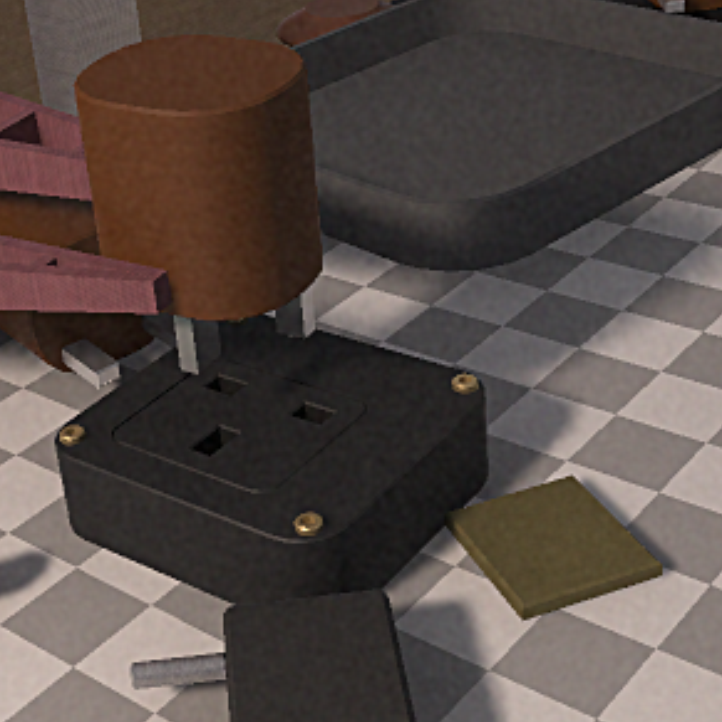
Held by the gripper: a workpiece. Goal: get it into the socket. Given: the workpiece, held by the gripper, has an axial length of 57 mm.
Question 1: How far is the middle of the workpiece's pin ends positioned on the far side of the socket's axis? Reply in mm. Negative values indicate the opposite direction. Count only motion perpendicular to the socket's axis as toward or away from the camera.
3.9

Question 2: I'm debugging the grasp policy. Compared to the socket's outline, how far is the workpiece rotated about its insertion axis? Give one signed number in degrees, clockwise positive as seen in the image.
-6°
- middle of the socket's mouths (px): (238, 421)
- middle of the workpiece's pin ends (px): (222, 344)
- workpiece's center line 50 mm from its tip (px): (193, 106)
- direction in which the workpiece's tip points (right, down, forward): [0.11, 0.88, 0.46]
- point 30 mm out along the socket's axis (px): (221, 286)
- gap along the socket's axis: 15.2 mm
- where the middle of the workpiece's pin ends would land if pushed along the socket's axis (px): (231, 411)
